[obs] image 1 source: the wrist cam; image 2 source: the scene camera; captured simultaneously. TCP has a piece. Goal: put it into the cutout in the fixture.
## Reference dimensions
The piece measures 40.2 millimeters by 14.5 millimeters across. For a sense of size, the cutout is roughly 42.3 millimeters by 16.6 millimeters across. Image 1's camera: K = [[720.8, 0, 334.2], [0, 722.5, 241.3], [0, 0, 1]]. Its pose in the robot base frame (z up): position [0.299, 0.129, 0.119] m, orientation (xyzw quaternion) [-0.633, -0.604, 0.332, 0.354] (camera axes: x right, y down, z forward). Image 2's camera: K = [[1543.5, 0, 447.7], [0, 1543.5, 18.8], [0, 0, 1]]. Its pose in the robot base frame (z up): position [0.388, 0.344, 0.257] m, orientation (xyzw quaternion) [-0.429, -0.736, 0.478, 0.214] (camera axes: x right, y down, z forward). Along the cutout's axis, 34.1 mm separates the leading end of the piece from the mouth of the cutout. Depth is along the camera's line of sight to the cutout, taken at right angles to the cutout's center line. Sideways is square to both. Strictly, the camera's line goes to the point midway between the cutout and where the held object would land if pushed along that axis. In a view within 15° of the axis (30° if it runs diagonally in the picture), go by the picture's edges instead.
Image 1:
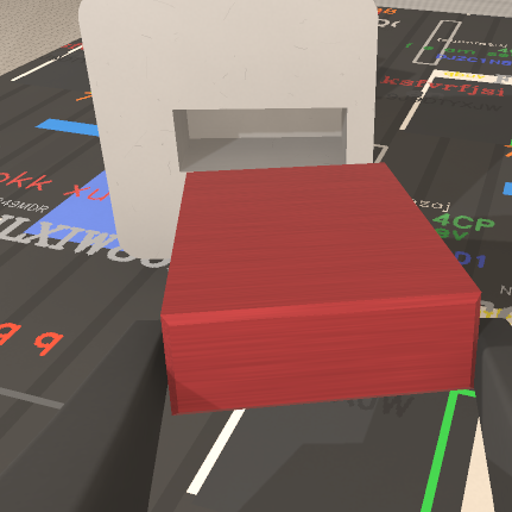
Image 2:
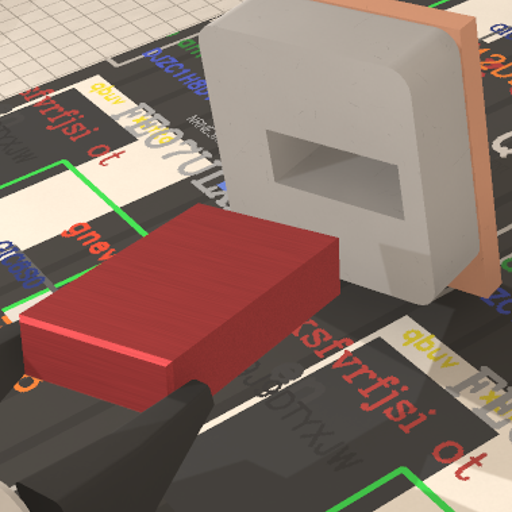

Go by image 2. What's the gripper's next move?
Tilt the piece's rear end 4° toward the bottom of the picture and 11° away from the viewer, pivoting on its tip. Move the piece 3 mm toward the top of the picture and 6 mm away from the viewer. Then guide it straight in.

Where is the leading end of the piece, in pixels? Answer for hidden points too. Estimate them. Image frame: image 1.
(288, 199)

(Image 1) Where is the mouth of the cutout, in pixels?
(261, 140)

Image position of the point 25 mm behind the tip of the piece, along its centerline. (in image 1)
(299, 244)

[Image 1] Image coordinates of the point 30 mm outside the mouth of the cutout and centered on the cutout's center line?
(256, 198)

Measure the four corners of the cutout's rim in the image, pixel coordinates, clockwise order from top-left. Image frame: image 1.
(172, 109), (347, 107), (346, 169), (179, 171)

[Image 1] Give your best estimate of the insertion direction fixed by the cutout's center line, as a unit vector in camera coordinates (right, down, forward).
[-0.05, -0.53, 0.85]

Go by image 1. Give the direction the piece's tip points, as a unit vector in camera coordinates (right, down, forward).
[-0.14, -0.37, 0.92]

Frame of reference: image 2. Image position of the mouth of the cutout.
(333, 174)

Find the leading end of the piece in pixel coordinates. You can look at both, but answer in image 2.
(270, 245)

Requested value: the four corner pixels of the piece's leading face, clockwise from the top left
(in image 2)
(204, 206), (337, 238), (338, 286), (207, 252)

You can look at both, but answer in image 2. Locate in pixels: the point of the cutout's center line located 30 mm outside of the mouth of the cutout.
(260, 235)

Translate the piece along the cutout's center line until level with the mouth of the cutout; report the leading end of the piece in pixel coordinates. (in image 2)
(354, 174)

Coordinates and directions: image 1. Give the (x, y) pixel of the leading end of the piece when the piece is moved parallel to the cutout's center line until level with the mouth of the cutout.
(288, 133)

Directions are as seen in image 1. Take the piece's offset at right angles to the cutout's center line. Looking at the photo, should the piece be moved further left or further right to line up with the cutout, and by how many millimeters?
Further left, 7 mm

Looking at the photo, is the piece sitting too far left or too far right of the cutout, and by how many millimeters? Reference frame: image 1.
Too far right, 7 mm
